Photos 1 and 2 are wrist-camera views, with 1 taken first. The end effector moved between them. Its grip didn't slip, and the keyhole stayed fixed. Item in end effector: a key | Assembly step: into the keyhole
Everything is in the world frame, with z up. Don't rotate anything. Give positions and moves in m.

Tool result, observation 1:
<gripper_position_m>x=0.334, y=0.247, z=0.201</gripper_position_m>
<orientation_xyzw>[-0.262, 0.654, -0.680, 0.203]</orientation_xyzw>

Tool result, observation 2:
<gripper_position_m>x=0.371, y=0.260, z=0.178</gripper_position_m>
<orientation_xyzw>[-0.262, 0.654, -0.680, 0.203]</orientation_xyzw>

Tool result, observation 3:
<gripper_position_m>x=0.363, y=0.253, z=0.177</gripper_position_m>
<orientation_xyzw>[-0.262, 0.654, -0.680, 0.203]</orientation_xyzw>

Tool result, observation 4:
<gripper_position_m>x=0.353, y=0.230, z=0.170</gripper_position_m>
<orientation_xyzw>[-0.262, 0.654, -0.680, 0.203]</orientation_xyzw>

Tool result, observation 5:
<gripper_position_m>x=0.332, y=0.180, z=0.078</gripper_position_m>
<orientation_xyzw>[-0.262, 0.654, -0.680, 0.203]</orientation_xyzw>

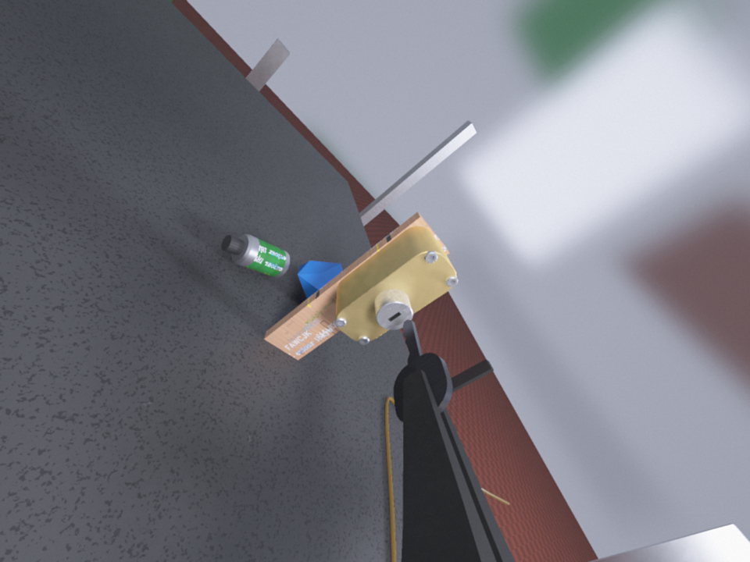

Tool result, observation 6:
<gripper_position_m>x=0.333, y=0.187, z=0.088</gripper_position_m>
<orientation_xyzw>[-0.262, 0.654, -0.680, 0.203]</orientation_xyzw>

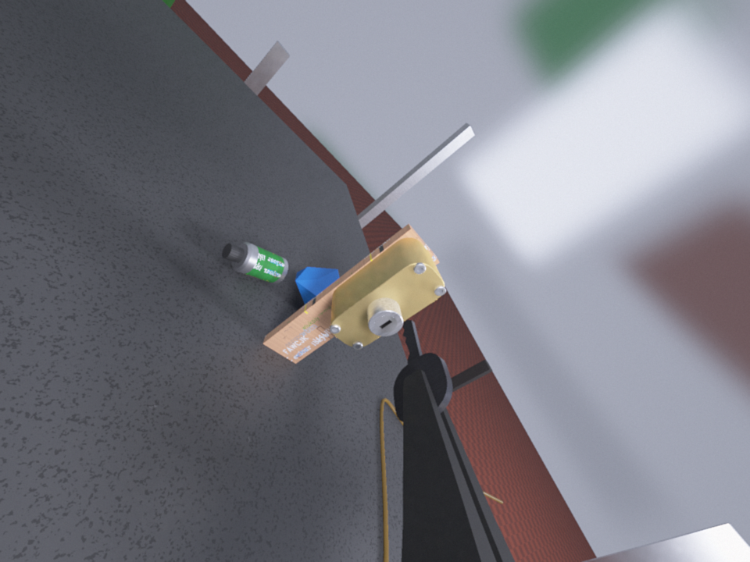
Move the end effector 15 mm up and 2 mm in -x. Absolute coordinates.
x=0.331, y=0.187, z=0.103
